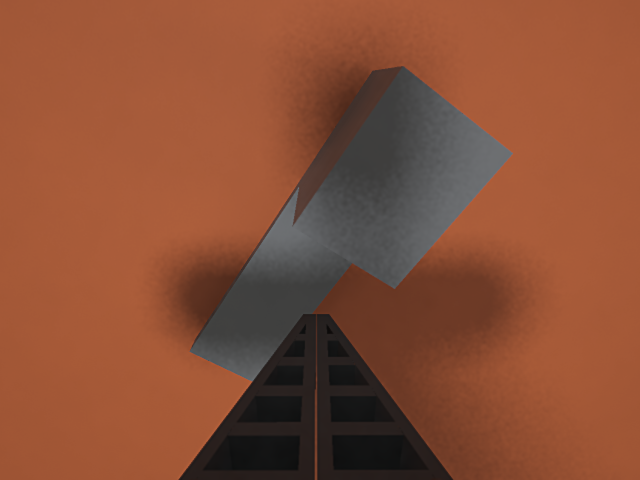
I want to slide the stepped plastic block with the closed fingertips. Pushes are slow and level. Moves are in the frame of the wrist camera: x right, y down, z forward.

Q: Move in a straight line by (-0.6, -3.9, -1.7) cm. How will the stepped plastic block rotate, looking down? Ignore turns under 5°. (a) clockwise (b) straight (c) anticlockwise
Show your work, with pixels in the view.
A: The push goes from (316, 320) to (290, 185).
In the view, it goes mostly up.
The center of mass is at (346, 211). Projected to the push's height, it's at (353, 240).
The push's line passes left of the center of mass.
Pushing up, left of the center of mass, turns it clockwise.
Answer: a

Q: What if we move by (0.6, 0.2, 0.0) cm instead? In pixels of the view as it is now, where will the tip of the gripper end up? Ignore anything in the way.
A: (336, 326)

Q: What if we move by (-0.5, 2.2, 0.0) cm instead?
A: (298, 391)

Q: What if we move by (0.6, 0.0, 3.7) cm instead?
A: (331, 300)

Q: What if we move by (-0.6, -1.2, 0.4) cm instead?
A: (296, 281)

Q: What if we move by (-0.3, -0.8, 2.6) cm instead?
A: (308, 284)

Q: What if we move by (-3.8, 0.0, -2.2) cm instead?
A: (159, 341)
